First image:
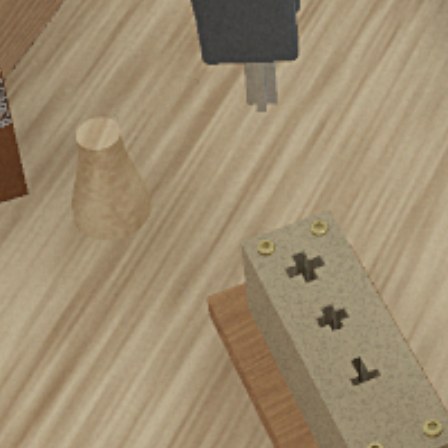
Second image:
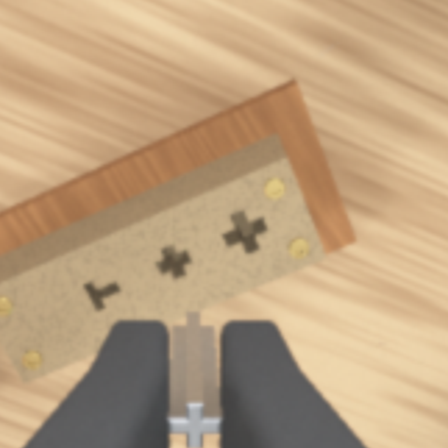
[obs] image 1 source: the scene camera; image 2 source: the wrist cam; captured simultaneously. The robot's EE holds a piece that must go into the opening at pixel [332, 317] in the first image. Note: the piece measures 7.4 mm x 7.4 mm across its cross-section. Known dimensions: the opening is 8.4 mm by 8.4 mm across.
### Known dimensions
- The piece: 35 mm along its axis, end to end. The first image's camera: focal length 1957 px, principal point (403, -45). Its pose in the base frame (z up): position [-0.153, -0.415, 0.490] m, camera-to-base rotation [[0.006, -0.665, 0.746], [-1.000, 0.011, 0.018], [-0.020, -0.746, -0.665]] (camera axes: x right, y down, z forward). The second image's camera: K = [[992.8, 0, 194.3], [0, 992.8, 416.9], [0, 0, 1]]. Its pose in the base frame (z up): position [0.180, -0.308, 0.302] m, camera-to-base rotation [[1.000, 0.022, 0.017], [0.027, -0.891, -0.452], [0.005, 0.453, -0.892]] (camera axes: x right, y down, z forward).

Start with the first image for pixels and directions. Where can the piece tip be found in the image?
(262, 102)
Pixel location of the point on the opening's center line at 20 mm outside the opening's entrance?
(329, 269)
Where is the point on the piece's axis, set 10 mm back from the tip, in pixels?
(260, 73)
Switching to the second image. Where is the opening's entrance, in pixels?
(173, 262)
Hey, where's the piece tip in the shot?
(192, 331)
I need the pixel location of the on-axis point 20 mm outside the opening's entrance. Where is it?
(172, 290)
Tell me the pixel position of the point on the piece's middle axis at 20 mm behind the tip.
(194, 382)
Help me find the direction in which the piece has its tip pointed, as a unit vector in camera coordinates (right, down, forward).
[-0.01, -0.47, 0.88]
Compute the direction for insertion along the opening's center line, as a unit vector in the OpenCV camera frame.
[-0.01, -0.45, 0.89]
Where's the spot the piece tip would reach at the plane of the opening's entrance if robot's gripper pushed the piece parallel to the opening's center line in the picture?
(191, 208)
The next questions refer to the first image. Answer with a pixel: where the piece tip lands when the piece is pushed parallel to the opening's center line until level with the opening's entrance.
(282, 305)
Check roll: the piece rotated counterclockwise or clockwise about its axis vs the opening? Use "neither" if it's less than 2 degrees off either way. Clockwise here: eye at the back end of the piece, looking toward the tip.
clockwise
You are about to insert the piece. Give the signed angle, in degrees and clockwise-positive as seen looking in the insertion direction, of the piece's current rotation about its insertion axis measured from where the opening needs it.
+24°
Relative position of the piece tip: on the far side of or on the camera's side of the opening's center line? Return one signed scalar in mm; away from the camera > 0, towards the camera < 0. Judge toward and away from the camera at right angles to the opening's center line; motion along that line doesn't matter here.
5.7
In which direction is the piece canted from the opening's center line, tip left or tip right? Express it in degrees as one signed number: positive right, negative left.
-1
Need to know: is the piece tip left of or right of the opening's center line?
left
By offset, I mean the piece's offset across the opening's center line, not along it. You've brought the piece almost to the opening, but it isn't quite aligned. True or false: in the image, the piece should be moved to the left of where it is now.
False
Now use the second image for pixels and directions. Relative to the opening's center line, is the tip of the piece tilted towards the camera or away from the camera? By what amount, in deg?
1 degree towards
